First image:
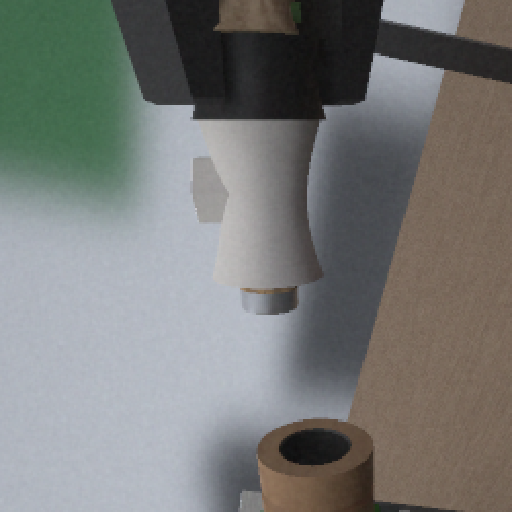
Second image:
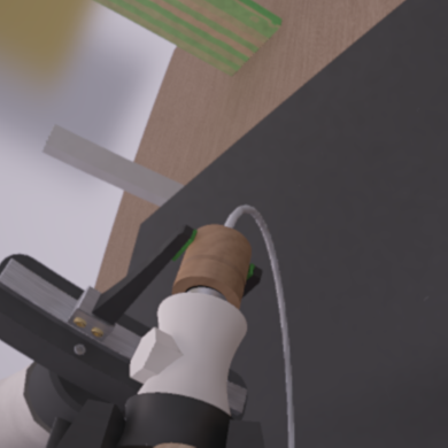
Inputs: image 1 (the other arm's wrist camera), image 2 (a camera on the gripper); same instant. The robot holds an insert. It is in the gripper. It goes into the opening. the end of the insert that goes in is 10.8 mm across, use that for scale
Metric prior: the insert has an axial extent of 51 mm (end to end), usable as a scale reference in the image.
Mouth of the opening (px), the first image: (315, 445)
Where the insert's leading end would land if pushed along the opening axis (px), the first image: (278, 395)
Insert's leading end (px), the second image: (206, 302)
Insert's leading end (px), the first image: (270, 306)

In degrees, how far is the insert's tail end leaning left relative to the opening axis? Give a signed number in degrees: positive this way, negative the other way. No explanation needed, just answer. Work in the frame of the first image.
-2

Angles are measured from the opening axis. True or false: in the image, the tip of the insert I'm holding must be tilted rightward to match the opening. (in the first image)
True
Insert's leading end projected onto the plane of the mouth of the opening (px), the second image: (222, 249)
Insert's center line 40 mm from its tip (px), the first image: (255, 55)
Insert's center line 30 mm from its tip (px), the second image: (181, 415)

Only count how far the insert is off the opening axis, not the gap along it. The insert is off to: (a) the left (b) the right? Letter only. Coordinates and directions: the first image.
a

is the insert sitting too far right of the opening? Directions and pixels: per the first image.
no
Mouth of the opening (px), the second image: (205, 299)
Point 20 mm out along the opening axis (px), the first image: (307, 335)
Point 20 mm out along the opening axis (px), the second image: (189, 355)

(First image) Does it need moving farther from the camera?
No.

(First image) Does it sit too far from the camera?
Yes.

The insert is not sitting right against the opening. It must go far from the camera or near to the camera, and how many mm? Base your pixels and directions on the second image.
Far from the camera, by 22.4 mm.

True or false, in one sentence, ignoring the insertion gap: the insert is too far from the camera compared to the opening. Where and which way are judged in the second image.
False, it is not too far from the camera.

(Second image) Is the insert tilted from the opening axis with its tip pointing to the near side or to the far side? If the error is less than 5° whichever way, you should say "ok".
ok
